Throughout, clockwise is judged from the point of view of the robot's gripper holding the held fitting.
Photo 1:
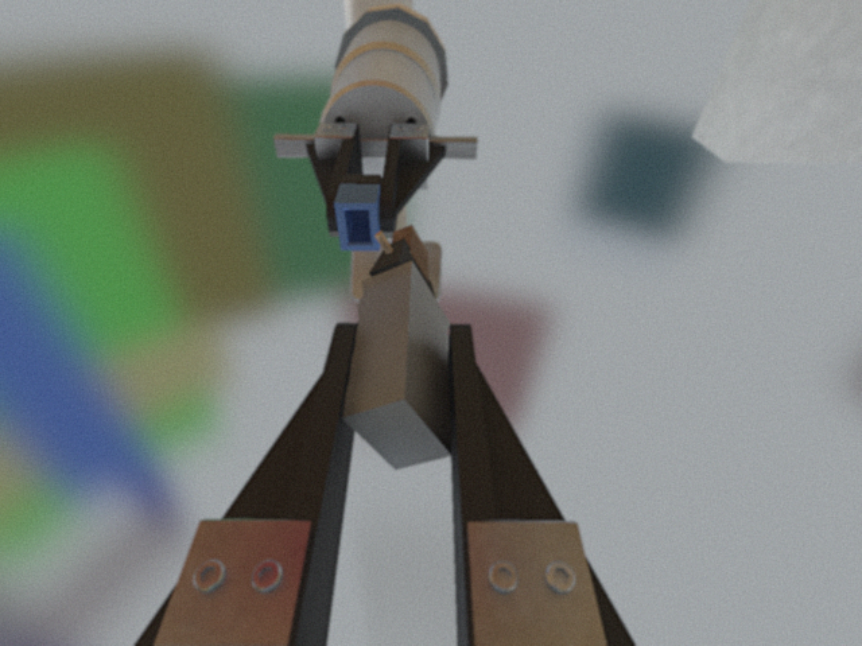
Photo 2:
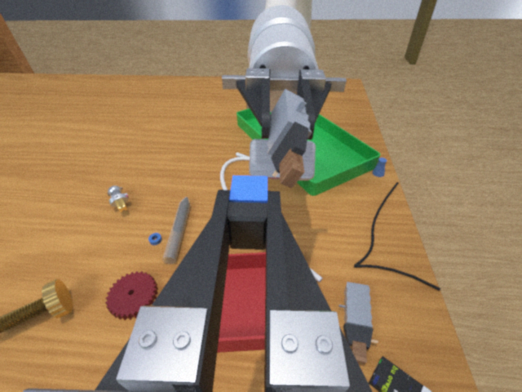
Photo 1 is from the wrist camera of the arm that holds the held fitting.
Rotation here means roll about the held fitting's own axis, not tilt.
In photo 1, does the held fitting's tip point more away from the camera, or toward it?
Away

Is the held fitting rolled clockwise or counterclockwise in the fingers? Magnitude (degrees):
26° counterclockwise
